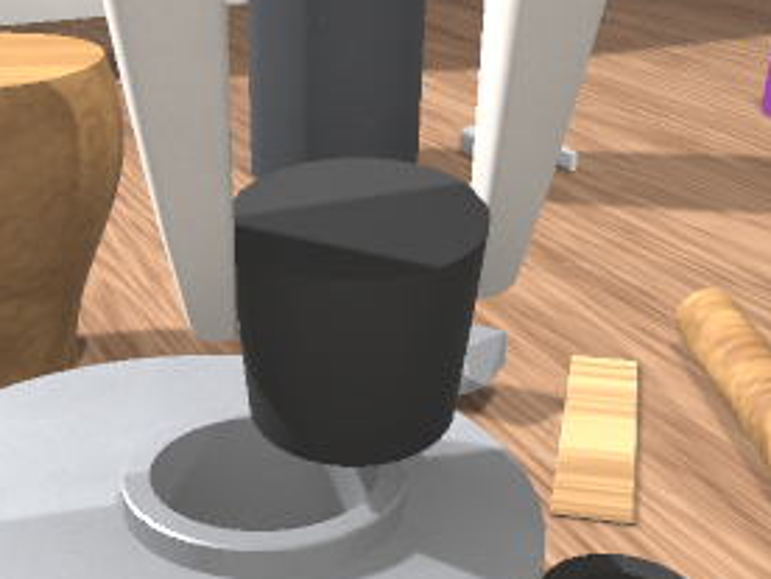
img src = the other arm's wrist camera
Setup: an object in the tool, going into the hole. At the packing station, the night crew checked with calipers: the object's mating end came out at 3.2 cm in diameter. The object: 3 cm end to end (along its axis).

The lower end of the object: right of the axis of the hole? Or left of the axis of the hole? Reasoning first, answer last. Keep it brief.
Leading end at (351, 403), hole at (263, 469)
Gap along the axis ≈ 6.7 mm
Pushed straight in, it lands at (350, 443)
Its miss has a component of 87.1 px right
Scale that way ≈ 6.88 px/mm
Offset = 87.1 / 6.88 = 12.7 mm
So: right
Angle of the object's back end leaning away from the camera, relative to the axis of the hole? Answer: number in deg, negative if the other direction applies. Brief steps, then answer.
If it were straight, the object would be seen about 63° from end-on
It's seen about 54° from end-on
Its back end leans 63 - 54 = 9° toward the camera, so its leading end points away from the camera
So: -9
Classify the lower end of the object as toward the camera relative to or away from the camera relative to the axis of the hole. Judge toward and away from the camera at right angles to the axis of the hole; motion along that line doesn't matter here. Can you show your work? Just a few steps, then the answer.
Leading end at (351, 403), hole at (263, 469)
Gap along the axis ≈ 6.7 mm
Pushed straight in, it lands at (350, 443)
Its miss has a component of 25.6 px away from the camera
Scale that way ≈ 3.36 px/mm
Offset = 25.6 / 3.36 = 7.6 mm
So: away
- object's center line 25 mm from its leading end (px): (356, 247)
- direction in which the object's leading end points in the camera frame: [0.04, 0.76, 0.65]
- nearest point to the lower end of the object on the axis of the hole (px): (262, 428)
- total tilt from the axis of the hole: 9°
